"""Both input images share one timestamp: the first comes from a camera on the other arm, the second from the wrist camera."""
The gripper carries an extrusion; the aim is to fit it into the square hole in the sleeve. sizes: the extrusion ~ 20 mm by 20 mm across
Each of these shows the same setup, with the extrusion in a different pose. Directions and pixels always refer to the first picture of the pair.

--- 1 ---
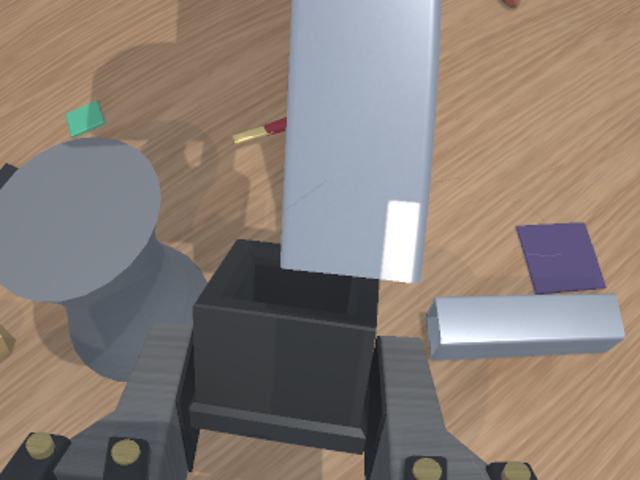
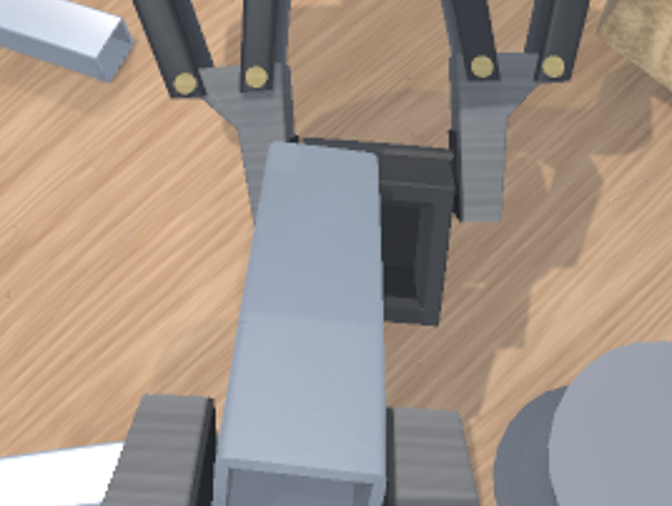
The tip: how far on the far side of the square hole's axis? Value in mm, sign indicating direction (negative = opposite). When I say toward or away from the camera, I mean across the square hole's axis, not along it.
-16.4
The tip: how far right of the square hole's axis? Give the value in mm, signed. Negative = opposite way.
9.8
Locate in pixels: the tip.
(356, 261)
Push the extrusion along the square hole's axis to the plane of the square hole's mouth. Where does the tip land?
(348, 325)
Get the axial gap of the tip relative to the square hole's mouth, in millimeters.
11.5 mm

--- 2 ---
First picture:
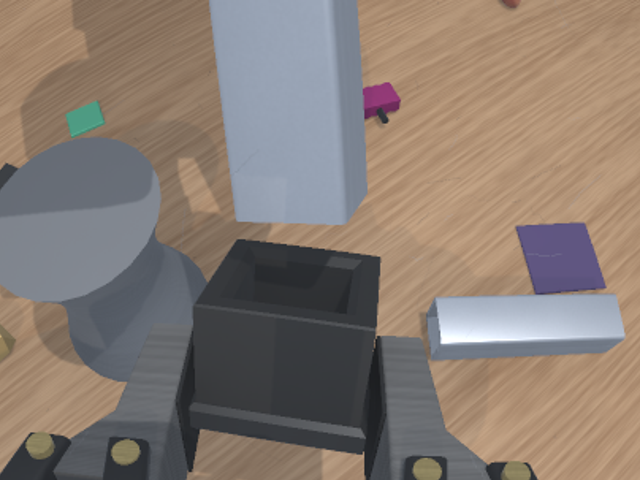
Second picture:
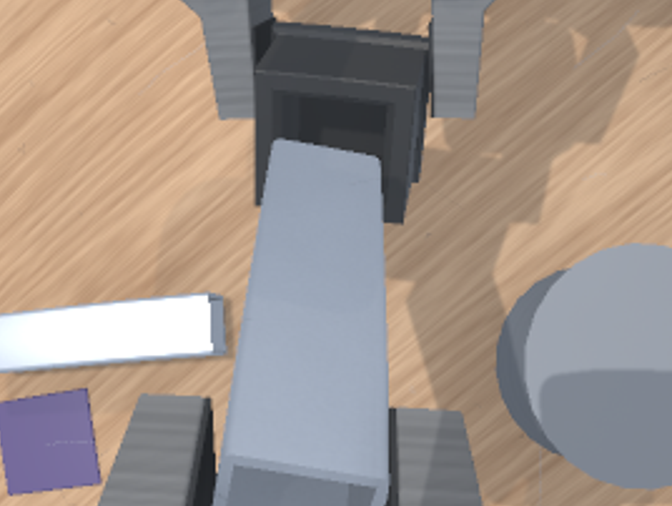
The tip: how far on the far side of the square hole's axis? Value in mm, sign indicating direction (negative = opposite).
2.7
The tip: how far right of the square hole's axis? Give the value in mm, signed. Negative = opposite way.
0.4
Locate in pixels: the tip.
(304, 204)
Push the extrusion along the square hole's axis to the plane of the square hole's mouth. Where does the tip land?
(299, 270)
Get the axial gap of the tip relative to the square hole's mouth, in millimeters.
13.5 mm

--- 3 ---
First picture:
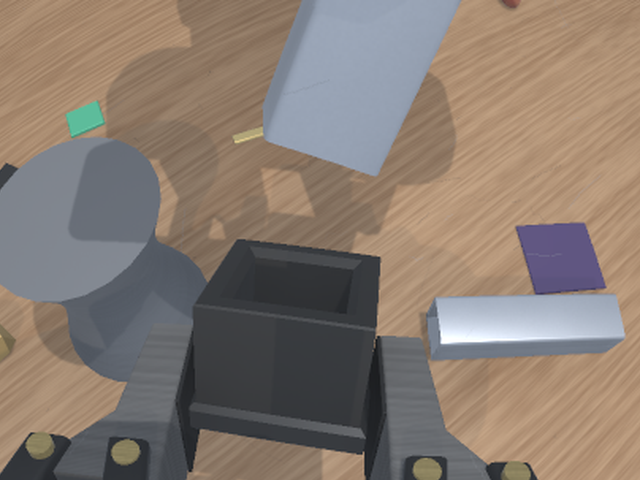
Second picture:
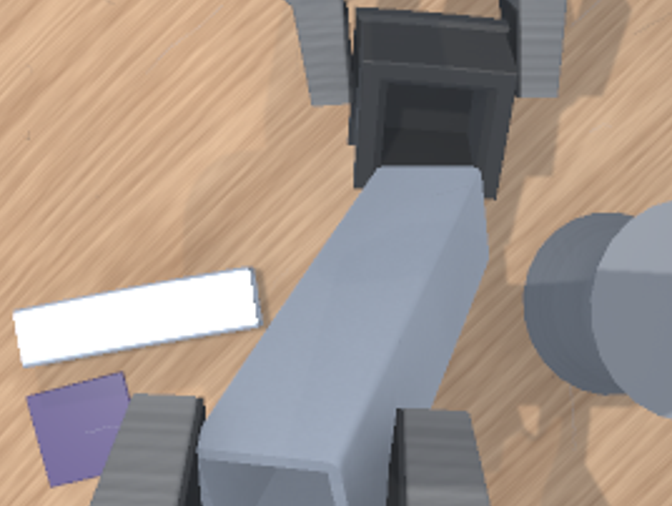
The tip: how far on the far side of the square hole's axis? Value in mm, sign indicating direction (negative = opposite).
3.0
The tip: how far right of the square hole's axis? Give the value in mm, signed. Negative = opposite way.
1.7
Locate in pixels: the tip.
(317, 137)
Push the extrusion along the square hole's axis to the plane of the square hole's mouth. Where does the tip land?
(306, 270)
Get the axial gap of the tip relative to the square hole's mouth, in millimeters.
26.3 mm

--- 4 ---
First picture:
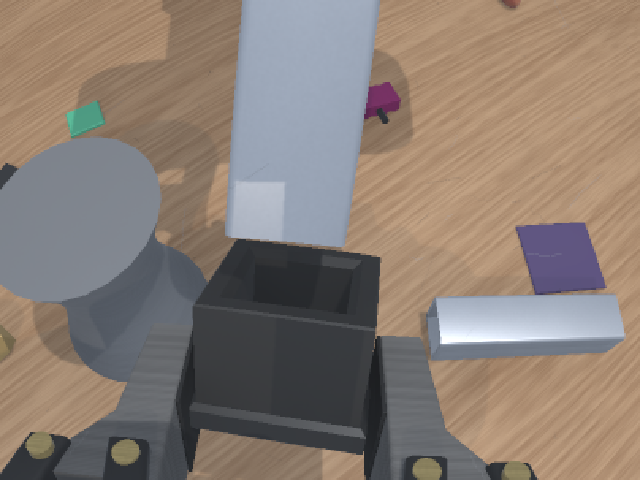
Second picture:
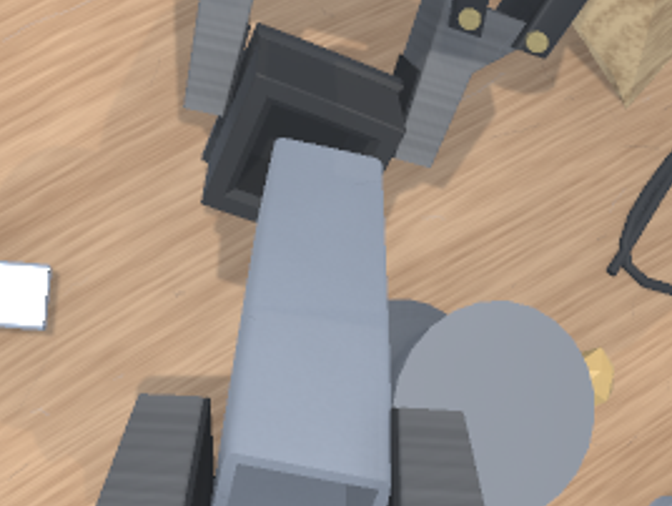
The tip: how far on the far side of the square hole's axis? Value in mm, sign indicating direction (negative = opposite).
-1.2
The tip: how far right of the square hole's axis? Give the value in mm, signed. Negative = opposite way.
-3.0
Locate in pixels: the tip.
(284, 221)
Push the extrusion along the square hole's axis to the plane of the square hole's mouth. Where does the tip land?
(280, 278)
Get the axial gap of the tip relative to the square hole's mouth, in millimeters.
11.3 mm

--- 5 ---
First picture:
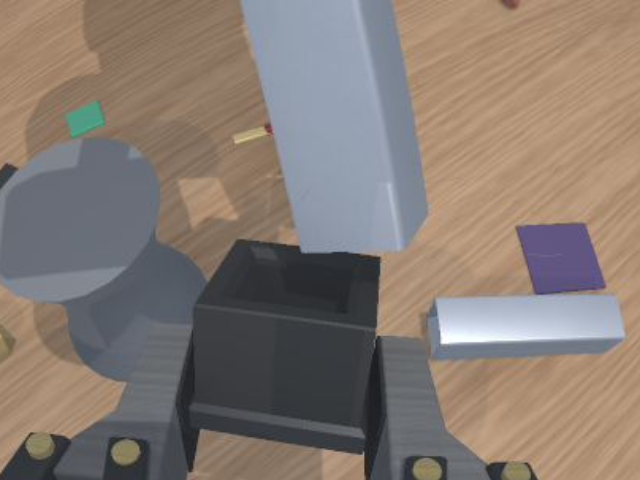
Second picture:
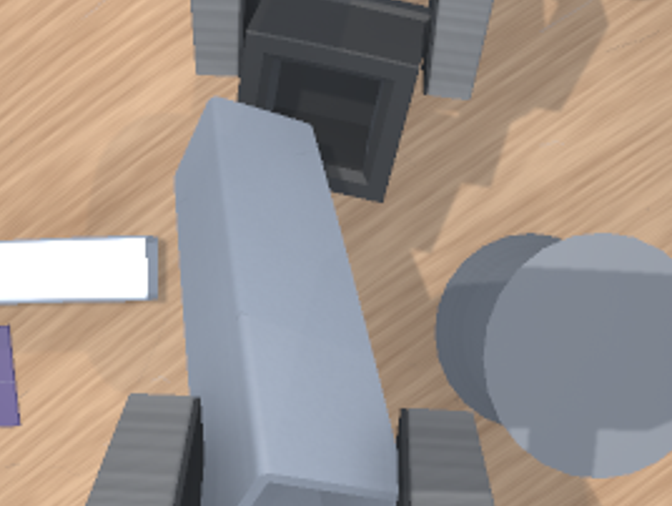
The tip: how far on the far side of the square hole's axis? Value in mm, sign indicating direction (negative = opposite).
4.1
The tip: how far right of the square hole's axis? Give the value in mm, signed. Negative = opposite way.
12.3
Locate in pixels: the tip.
(367, 231)
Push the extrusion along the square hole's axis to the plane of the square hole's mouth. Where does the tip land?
(361, 274)
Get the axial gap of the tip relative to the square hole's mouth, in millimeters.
9.2 mm

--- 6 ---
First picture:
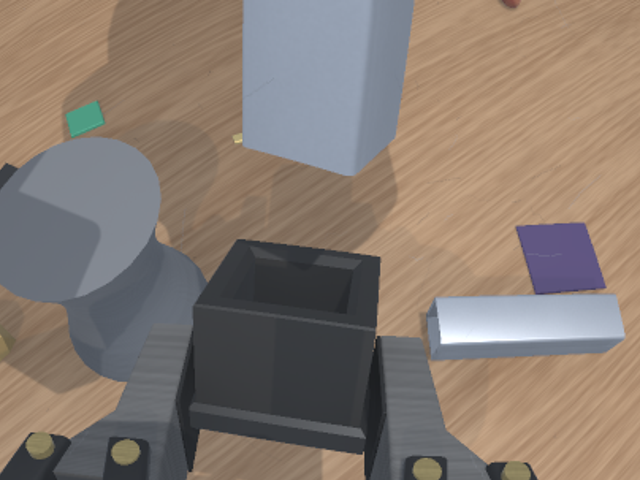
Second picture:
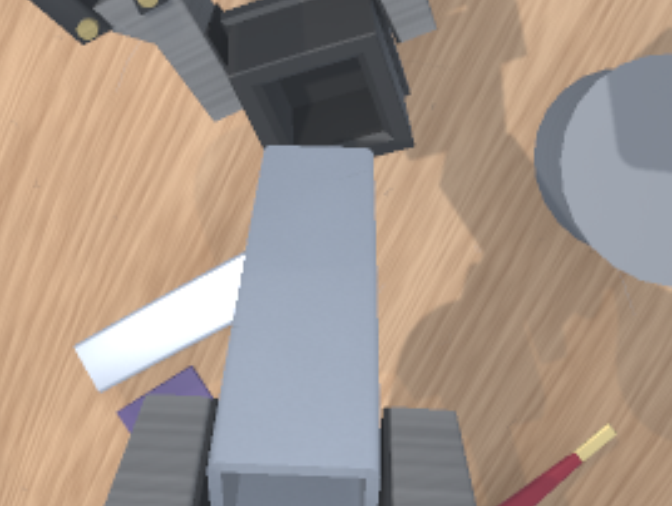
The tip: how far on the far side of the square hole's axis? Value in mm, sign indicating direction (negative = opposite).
-1.6
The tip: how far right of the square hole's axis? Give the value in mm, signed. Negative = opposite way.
2.4
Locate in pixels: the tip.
(321, 139)
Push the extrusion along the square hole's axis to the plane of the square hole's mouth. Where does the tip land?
(309, 281)
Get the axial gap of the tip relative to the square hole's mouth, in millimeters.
27.0 mm
